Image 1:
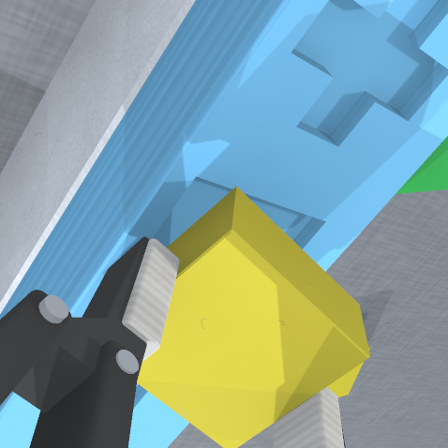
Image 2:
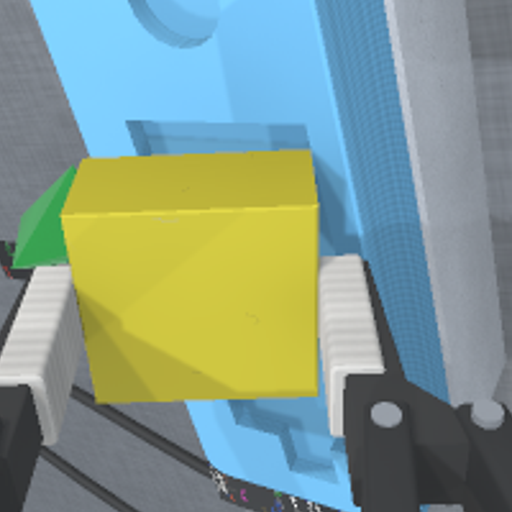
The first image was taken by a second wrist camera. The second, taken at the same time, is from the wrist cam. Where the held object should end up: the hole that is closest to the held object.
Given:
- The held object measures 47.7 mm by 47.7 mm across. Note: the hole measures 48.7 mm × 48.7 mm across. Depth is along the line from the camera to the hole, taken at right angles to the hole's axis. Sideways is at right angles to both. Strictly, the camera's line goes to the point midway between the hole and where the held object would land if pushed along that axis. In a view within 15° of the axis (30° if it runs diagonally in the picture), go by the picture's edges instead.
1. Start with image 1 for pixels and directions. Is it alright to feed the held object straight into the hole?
No. Tilt the held object's tail end 17° to the right and 25° away from the viewer, pivoting on its leading end. Turn it 11° anticlockwise, as seen from its tail end. Then guide it straight in.
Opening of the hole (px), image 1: (217,264)
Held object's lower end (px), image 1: (235,299)
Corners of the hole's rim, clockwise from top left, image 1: (196,176), (326,221), (233,330), (100,309)
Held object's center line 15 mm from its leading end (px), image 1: (232,332)
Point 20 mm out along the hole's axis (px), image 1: (243,316)
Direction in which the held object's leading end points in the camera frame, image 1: [0.01, -0.50, 0.86]
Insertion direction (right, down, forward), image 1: [-0.39, -0.69, 0.60]
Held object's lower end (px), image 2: (204,247)
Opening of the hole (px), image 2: (235,213)
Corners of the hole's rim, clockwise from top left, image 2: (124,120), (305,124), (348,309), (182,282)
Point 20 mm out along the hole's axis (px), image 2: (190,264)
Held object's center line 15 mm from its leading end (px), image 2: (200,287)
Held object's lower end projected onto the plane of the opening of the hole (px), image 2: (234,213)
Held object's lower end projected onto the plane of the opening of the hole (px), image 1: (217,264)
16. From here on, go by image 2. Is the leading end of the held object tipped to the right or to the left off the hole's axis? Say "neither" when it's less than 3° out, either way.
Left
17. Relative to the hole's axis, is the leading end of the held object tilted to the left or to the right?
Left
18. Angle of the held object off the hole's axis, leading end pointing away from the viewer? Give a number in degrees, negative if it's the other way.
23
